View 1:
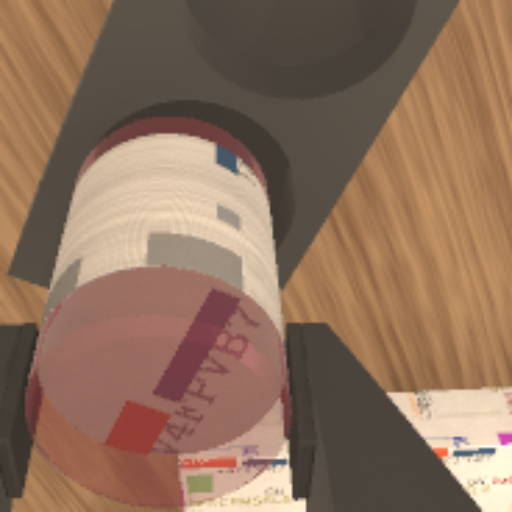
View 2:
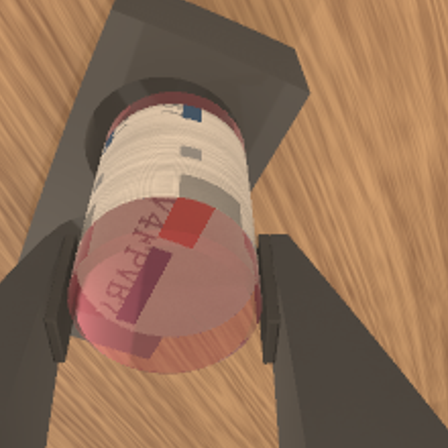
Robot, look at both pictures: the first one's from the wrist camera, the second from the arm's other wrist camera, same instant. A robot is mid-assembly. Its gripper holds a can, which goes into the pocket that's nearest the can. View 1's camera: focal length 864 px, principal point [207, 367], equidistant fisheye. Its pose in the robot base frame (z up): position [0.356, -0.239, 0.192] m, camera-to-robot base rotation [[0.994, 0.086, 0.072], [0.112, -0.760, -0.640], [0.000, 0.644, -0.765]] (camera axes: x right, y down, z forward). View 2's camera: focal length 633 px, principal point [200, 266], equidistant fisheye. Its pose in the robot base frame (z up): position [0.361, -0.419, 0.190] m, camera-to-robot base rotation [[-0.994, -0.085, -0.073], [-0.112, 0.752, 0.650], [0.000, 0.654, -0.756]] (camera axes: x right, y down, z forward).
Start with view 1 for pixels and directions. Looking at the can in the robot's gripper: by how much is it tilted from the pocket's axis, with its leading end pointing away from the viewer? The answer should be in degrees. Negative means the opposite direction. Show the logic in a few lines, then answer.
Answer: Leading end at [171, 198]
50 mm back along its center line: [161, 356]
If it were straight, that would be at [160, 351]
The difference has a component of 5.5 px away from the viewer
At about 4.84 px/mm, that's 5.5 / 4.84 = 1.1 mm
Its back end leans asin(1.1 / 50) = 1° that way, so its leading end points toward the viewer
Final answer: -1
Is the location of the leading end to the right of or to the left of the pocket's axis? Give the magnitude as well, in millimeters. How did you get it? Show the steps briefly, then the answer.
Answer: Leading end at [171, 198], pocket at [187, 200]
Gap along the axis ≈ 0.6 mm
Pushed straight in, it lands at [171, 197]
Its miss has a component of 16.4 px to the left
Scale that way ≈ 4.82 px/mm
Offset = 16.4 / 4.82 = 3.4 mm
Final answer: Left, 3.4 mm
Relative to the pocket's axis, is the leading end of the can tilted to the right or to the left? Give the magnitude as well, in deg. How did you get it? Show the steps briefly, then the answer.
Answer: Leading end at [171, 198]
50 mm back along its center line: [161, 356]
If it were straight, that would be at [160, 351]
The difference has a component of 0.7 px to the right
At about 6.24 px/mm, that's 0.7 / 6.24 = 0.1 mm
Its back end leans asin(0.1 / 50) = 0° that way
Final answer: 0°
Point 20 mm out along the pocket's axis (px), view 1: [185, 252]
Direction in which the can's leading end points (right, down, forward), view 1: [0.00, -0.66, 0.75]
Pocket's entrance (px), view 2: [163, 149]
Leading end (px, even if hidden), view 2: [174, 152]
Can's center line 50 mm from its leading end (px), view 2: [167, 263]
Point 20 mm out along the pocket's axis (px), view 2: [159, 188]
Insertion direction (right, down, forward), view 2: [0.00, -0.65, 0.76]
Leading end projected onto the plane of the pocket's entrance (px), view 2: [174, 151]
